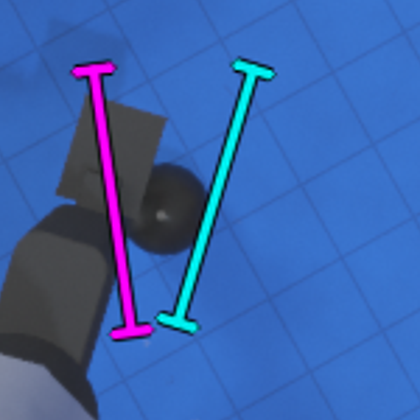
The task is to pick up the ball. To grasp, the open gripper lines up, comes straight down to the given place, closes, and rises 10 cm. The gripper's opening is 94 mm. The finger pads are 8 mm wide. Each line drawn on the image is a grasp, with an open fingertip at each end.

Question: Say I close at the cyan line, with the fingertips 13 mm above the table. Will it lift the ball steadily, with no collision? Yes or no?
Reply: No
